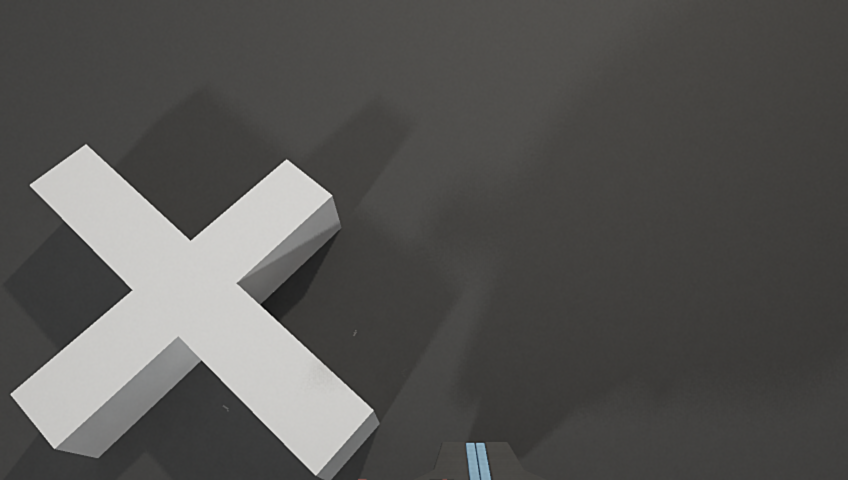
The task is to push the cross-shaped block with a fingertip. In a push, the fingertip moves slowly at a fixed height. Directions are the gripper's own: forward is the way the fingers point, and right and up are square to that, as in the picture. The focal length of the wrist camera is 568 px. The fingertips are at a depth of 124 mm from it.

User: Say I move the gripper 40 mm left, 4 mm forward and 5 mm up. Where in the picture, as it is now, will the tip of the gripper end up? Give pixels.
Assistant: (295, 436)

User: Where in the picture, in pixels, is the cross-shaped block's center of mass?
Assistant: (197, 299)

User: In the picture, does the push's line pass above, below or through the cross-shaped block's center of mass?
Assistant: Below it

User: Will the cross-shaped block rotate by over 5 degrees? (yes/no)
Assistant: yes
